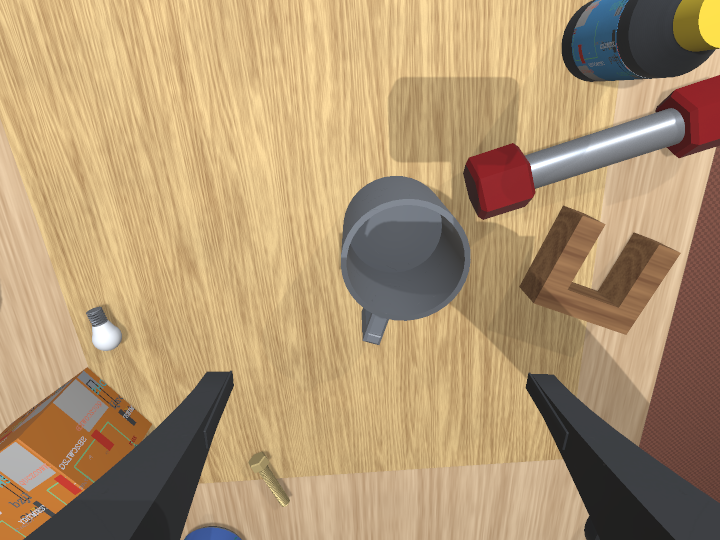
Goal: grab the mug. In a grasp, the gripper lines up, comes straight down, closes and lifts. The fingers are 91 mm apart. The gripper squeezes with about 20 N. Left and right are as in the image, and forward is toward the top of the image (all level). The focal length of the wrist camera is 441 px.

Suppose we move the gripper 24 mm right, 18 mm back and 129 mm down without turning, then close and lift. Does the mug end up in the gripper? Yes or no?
No

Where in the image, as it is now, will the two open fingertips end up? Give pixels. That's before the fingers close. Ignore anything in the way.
(331, 273) and (483, 275)

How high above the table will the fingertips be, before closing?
81 mm

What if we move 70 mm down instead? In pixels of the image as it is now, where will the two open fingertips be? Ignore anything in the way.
(272, 285) and (470, 288)

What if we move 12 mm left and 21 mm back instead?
(204, 431) and (482, 432)

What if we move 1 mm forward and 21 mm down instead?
(248, 340) and (505, 342)

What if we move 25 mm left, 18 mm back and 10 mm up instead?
(147, 448) and (449, 449)

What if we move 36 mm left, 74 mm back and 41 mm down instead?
(193, 460) and (393, 461)

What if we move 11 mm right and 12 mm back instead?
(272, 408) and (555, 410)
